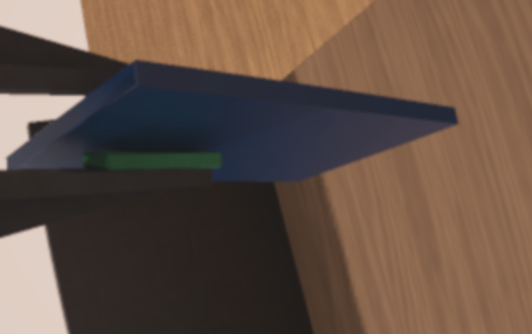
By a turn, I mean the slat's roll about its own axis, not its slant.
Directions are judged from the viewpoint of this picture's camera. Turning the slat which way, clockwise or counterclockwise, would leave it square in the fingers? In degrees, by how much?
17° clockwise
